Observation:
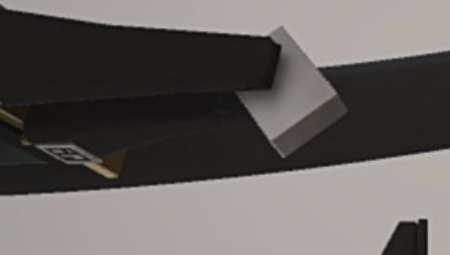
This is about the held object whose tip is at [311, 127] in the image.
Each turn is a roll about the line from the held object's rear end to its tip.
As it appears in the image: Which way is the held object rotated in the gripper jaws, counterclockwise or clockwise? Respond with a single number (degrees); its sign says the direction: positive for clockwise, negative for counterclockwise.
4.5
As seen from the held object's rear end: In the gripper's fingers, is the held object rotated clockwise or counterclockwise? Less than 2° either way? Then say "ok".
counterclockwise
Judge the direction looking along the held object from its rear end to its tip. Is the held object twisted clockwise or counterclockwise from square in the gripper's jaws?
counterclockwise
